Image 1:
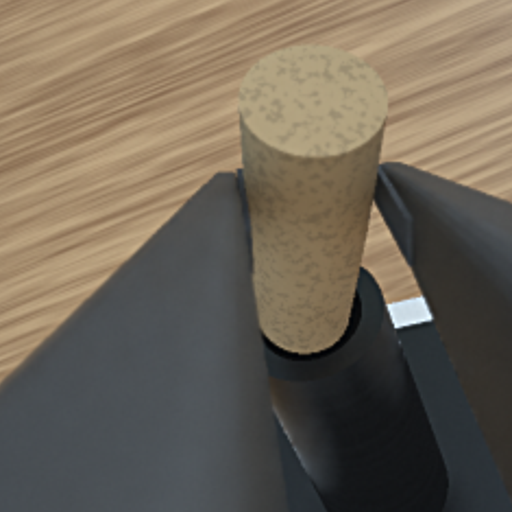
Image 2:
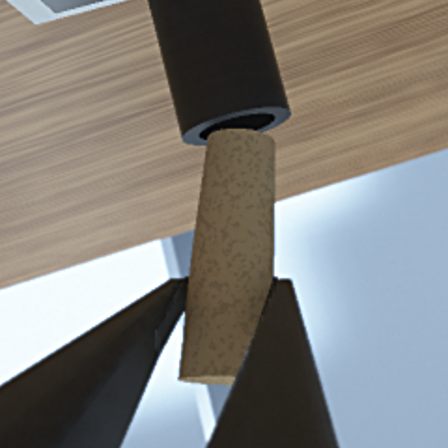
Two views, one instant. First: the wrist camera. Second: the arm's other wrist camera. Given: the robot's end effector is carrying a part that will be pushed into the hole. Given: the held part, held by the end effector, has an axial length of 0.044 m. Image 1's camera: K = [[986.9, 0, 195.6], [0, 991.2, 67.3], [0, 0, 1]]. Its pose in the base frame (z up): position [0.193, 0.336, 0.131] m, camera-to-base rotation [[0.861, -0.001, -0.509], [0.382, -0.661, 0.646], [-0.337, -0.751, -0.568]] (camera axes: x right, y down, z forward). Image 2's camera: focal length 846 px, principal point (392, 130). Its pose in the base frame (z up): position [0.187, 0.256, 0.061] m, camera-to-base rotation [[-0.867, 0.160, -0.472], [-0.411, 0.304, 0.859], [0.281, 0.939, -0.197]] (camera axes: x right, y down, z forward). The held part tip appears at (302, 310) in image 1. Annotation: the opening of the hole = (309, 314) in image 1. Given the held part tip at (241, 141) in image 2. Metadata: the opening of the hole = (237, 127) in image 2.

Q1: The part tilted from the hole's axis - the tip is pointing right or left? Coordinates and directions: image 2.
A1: Right
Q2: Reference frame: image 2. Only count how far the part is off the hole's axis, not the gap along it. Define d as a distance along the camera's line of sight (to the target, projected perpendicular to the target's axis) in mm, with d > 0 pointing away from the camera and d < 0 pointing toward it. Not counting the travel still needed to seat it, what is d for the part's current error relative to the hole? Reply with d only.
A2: -1.7
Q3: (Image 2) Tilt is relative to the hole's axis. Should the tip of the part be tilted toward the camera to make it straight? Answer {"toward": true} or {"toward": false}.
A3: {"toward": true}
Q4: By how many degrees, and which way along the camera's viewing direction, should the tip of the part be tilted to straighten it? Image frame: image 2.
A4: 8° toward the camera
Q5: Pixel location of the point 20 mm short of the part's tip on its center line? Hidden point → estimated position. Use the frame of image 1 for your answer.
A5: (306, 228)
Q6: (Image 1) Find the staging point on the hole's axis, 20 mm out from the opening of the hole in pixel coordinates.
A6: (268, 221)
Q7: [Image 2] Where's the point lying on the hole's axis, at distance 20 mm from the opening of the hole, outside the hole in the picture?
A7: (263, 225)
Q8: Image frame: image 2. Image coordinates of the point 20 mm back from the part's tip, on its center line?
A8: (234, 242)
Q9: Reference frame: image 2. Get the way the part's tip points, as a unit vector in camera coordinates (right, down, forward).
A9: [0.00, -0.93, 0.37]
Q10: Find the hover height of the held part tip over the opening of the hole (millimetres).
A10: 3.3
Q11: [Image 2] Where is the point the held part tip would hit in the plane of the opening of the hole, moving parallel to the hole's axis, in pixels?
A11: (237, 124)
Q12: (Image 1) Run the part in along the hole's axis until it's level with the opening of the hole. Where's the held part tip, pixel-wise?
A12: (309, 325)
